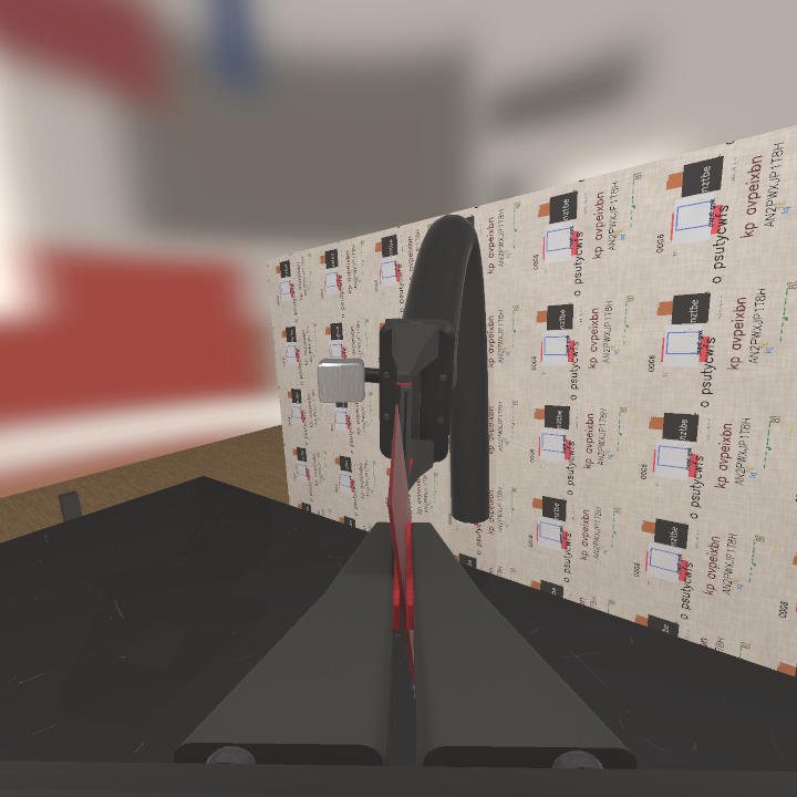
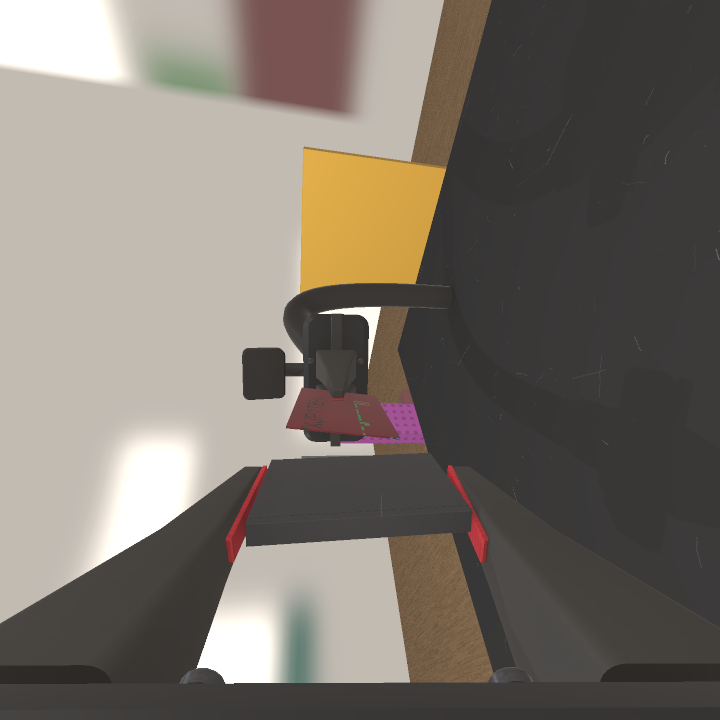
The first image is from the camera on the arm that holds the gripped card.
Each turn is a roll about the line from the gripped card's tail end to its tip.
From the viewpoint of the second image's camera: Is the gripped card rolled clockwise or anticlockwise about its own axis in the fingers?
Clockwise

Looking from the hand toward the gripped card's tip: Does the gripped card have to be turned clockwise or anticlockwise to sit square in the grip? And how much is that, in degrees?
7° clockwise

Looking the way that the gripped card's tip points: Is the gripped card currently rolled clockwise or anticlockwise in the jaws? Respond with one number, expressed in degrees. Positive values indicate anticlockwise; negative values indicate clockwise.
+7
